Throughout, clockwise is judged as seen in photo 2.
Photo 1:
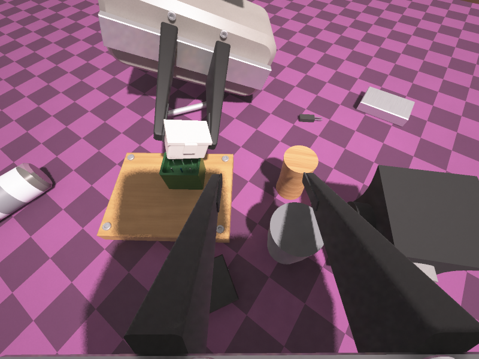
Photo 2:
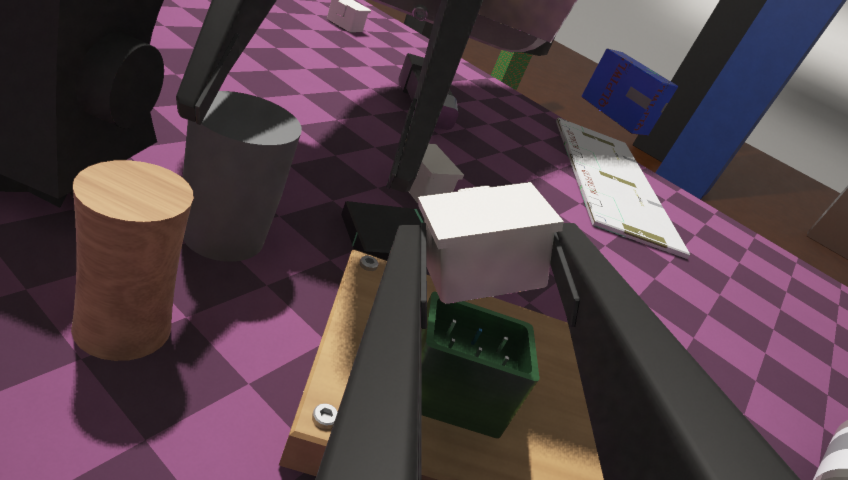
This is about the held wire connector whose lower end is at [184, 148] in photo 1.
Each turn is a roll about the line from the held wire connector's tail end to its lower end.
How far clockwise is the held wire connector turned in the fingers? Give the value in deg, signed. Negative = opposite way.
-13
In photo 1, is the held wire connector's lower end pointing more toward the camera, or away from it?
Away
